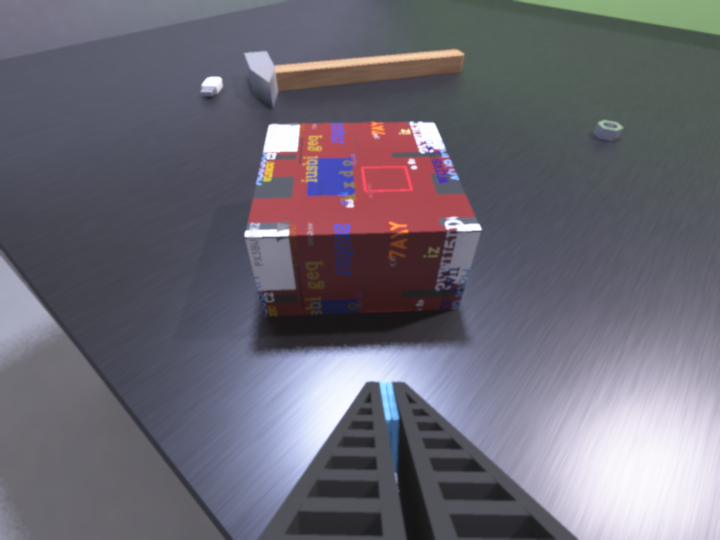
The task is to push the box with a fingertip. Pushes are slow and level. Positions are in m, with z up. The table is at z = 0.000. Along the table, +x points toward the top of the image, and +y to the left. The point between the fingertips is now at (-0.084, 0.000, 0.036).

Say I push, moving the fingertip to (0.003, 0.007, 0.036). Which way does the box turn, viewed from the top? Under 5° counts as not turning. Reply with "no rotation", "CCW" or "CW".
no rotation

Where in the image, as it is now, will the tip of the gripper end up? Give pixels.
(363, 244)

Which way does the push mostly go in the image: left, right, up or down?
up

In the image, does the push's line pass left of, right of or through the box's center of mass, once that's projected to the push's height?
Through it

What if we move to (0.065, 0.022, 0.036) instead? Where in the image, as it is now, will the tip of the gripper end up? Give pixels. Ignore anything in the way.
(338, 179)

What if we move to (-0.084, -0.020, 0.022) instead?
(435, 422)
